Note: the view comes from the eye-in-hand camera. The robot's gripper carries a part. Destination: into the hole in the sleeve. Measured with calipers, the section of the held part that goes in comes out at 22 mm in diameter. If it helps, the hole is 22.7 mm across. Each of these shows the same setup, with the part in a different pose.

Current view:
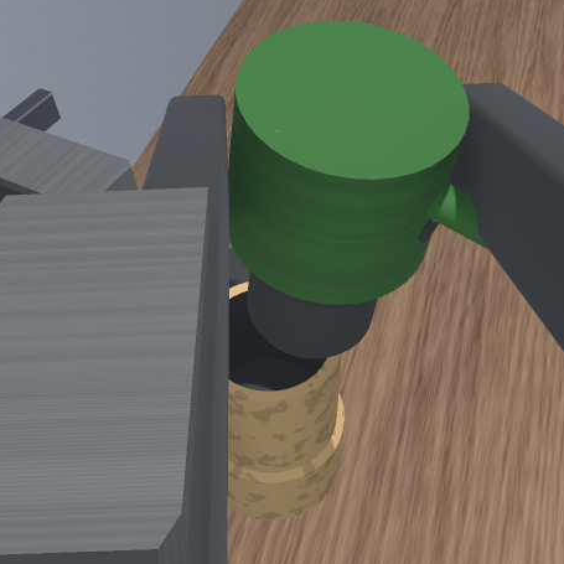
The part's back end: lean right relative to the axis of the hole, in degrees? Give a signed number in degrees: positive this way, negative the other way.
6
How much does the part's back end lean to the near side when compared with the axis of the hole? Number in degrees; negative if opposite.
2
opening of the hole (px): x=268, y=337

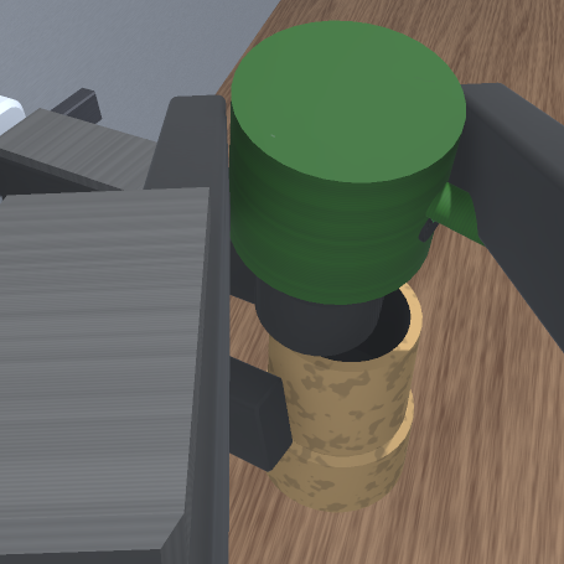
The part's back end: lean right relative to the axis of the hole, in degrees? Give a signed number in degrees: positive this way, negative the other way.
3
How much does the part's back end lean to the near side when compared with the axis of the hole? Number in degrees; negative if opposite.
7
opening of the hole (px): x=345, y=310

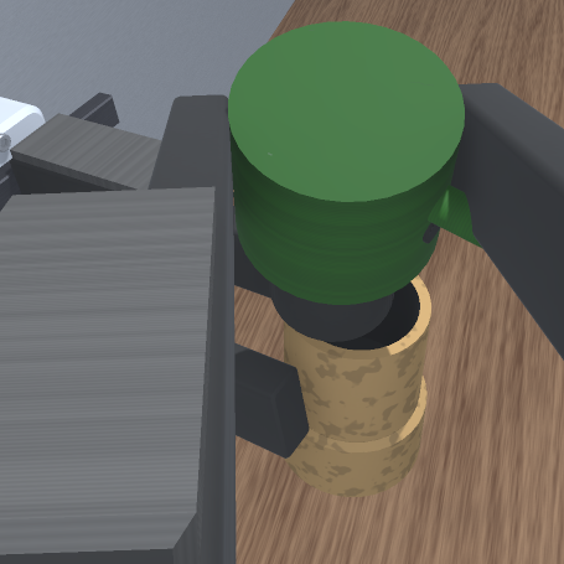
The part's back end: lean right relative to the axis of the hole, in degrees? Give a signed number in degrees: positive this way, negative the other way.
1
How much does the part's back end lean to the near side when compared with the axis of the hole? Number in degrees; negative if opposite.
13
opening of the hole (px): x=356, y=301

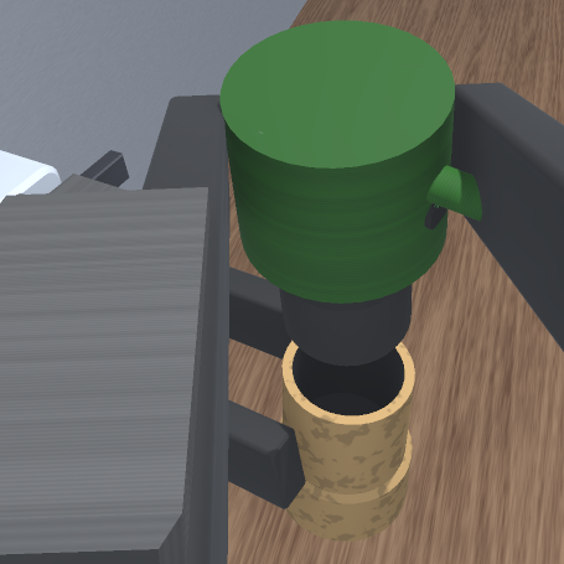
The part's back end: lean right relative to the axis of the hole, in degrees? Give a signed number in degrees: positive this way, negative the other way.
-4
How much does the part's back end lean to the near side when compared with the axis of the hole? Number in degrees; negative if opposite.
3
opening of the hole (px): x=348, y=368

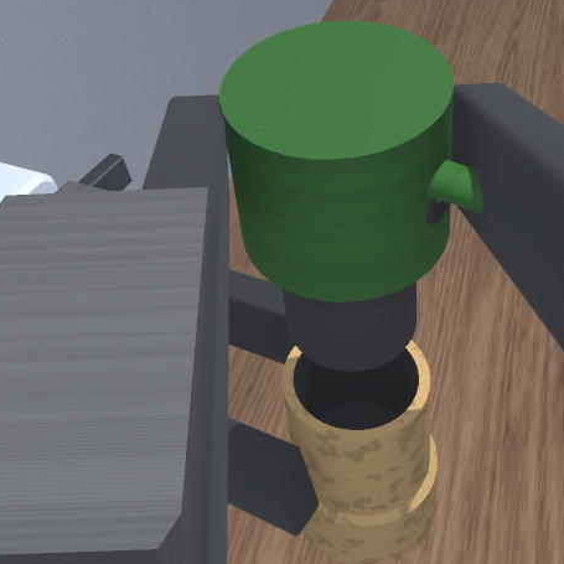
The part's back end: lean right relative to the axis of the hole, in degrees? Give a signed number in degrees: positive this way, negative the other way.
0
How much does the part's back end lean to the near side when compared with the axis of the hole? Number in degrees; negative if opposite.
0
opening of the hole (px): x=355, y=376

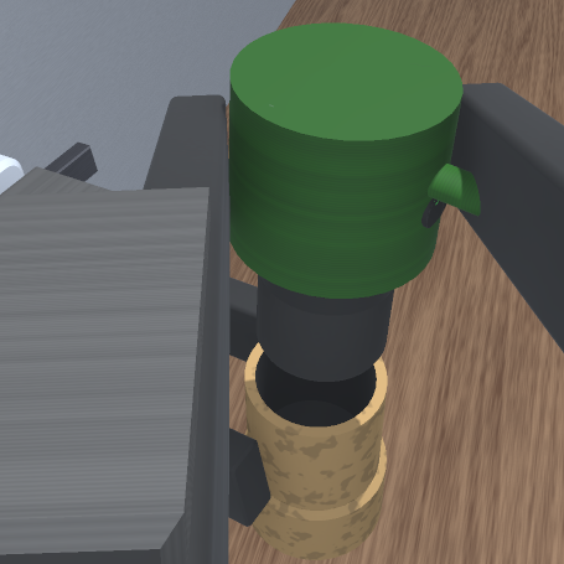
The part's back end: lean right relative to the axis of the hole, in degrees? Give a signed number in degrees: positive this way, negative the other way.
3
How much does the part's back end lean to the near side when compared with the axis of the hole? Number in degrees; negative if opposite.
-5
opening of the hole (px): x=315, y=375

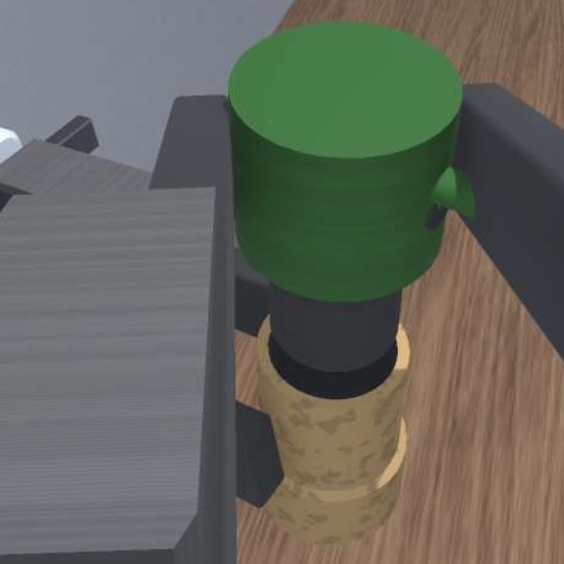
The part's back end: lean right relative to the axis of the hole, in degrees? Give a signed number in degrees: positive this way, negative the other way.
0
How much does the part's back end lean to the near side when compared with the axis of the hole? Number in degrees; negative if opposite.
0
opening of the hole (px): x=332, y=345

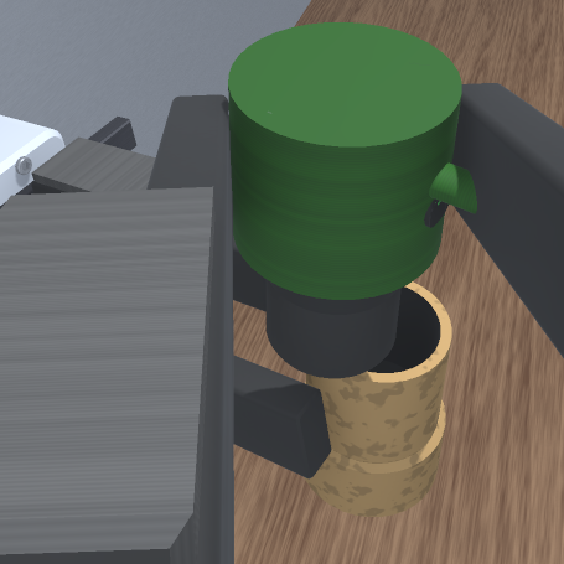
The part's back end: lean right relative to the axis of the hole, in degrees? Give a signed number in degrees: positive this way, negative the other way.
0
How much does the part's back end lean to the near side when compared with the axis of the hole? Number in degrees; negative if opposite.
-2
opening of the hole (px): x=379, y=324
